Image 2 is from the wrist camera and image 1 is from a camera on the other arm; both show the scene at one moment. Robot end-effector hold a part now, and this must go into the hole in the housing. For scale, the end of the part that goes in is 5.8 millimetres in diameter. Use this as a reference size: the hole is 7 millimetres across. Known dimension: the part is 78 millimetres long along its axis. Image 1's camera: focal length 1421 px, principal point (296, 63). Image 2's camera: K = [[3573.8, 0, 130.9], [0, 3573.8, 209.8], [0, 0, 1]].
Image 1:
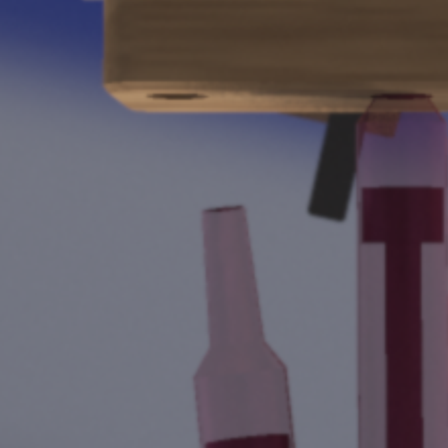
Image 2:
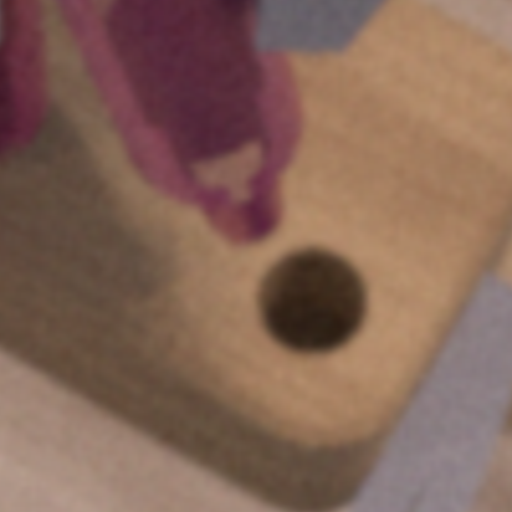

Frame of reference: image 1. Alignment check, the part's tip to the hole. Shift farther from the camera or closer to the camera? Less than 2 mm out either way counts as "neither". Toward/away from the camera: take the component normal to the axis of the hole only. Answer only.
neither

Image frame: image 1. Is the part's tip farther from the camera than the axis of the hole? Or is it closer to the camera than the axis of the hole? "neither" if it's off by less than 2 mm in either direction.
neither

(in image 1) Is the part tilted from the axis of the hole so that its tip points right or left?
left
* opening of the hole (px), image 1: (177, 96)
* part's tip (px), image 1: (223, 209)
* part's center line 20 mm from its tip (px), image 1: (242, 397)
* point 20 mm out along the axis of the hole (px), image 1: (175, 281)
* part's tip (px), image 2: (245, 206)
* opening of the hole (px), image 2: (312, 301)
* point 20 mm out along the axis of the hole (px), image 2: (328, 214)
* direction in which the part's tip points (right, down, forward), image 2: [0.13, 0.27, 0.95]
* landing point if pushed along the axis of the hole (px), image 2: (240, 260)
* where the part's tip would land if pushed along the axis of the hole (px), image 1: (224, 96)
